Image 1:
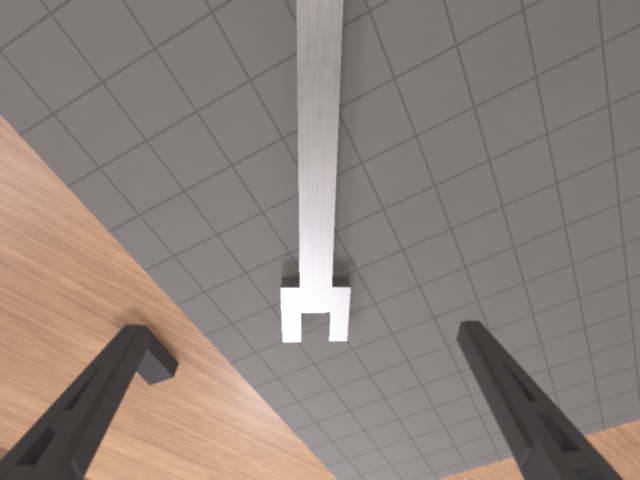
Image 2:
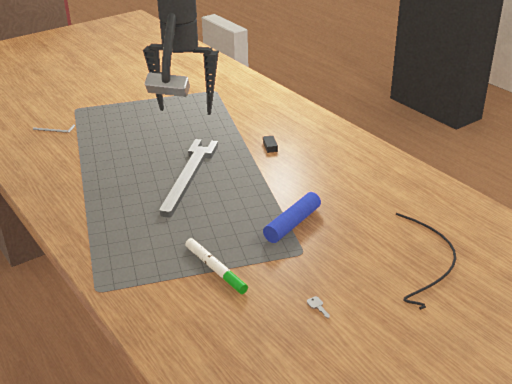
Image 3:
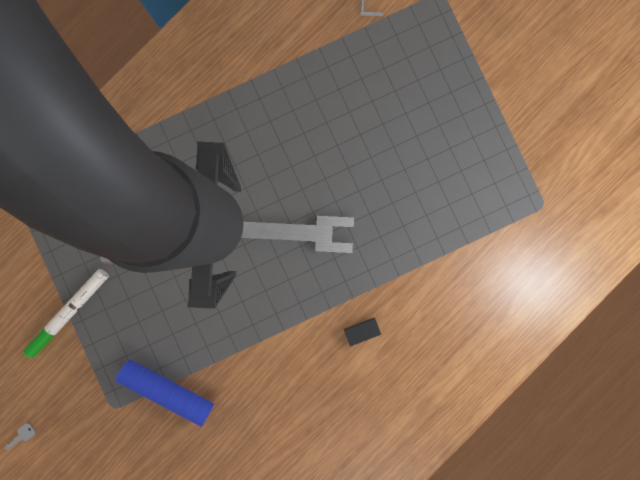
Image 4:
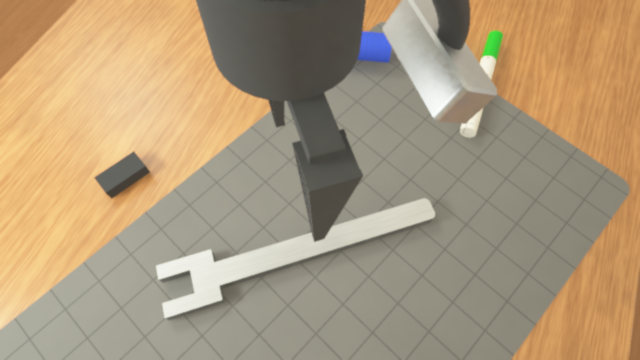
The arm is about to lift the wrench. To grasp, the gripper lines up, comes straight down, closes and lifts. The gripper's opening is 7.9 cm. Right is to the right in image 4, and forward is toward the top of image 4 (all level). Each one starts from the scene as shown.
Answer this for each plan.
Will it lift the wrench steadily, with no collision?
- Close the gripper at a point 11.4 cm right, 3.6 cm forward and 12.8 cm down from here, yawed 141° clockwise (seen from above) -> No
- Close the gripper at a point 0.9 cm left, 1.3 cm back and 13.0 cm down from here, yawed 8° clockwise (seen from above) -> Yes
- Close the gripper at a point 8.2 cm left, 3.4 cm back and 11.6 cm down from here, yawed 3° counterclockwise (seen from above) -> No
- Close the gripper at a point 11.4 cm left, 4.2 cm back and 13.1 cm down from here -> No
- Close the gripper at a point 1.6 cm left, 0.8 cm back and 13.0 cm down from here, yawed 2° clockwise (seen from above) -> Yes
